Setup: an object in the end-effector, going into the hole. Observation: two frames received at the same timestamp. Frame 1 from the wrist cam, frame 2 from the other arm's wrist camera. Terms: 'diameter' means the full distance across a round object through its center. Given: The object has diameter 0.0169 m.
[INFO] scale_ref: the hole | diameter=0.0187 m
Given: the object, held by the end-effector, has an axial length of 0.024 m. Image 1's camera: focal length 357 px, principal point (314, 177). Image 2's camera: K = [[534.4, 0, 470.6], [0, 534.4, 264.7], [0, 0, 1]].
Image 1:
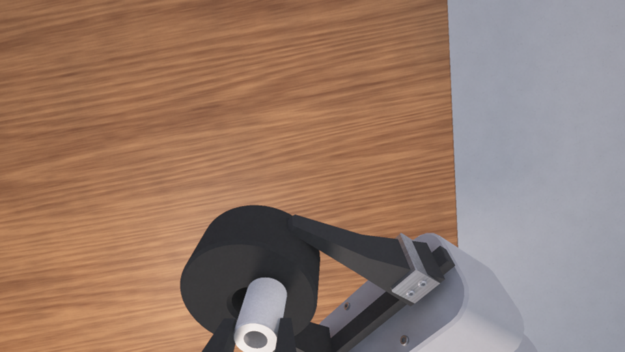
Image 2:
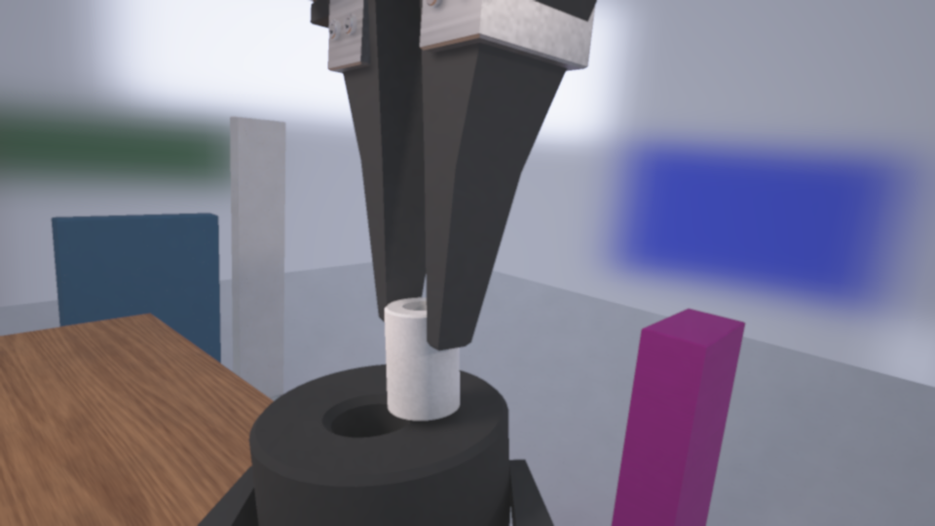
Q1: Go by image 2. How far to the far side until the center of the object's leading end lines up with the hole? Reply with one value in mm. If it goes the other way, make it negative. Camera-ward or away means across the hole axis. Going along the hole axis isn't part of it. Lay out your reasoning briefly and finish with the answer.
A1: Image 2: leading end at (424, 404), hole at (370, 414)
Image 1: leading end at (267, 293), hole at (251, 306)
Let g be the gap along the axis, d the offset away from image 2's camera, and s the offset to the right in image 2
s ≈ 12.6 mm
In image 2 it looks 0.8 mm out along the axis: 0.9 g + 0.43 d - 0.02 s = 0.8
In image 1 it looks 4.9 mm across the axis (right is positive): -0.98 d + 0.21 s = 4.9
Solving: g = 2.3 mm, d = -2.3 mm
So: 2.3
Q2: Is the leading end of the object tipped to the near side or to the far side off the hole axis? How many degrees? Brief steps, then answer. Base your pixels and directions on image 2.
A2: If it were straight, the object would be seen about 65° from end-on
It's seen about 65° from end-on
Its rear end leans 65 - 65 = 0°
So: 0°
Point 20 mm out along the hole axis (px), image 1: (240, 344)
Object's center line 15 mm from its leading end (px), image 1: (260, 320)
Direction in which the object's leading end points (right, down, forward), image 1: [0.05, -0.41, 0.91]
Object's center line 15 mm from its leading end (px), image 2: (422, 343)
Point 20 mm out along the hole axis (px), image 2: (365, 333)
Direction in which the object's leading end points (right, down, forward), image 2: [0.01, 0.98, 0.18]
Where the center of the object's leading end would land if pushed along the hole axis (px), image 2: (424, 413)
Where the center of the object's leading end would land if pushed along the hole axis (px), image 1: (268, 289)
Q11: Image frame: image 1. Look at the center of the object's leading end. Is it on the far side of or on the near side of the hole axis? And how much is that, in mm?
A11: 11.7 mm to the near side
